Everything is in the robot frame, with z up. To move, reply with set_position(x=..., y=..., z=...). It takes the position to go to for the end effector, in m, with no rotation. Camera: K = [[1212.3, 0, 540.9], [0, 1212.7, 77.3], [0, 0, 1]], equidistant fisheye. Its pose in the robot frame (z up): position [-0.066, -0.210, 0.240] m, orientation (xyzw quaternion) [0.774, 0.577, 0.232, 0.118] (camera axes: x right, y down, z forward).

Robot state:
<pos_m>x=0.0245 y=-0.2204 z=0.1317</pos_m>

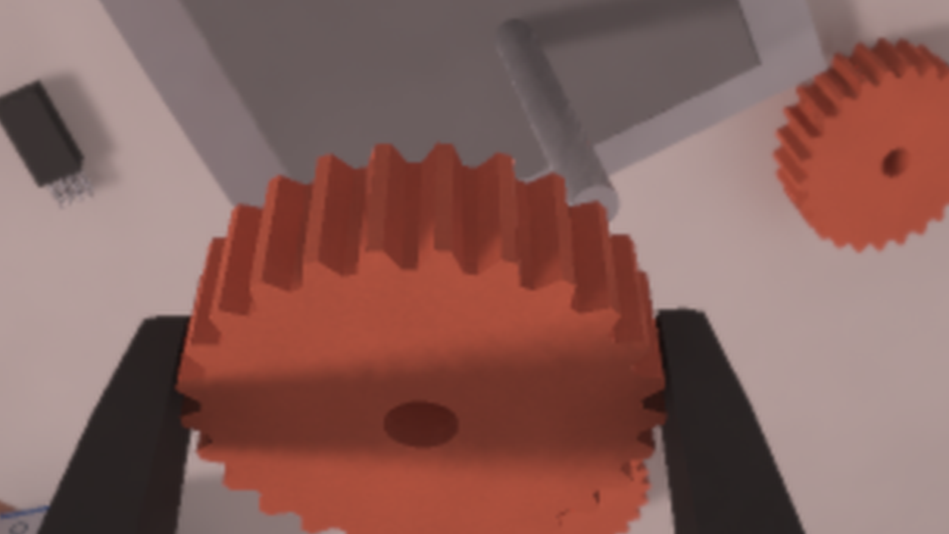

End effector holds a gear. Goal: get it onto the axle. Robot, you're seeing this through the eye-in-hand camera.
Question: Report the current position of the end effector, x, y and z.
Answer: x=0.0245 y=-0.2204 z=0.1317
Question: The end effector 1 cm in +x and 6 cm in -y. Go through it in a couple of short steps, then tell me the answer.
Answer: Now at x=0.0245 y=-0.2204 z=0.1317
Move by x=0.0100 y=-0.0600 z=0.0000
x: 0.0245 + 0.0100 = 0.0345
y: -0.2204 - 0.0600 = -0.2804
z: 0.1317 + 0.0000 = 0.1317
Final answer: set_position(x=0.0345, y=-0.2804, z=0.1317)
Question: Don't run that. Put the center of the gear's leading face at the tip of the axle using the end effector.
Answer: set_position(x=0.0476, y=-0.1924, z=0.0901)
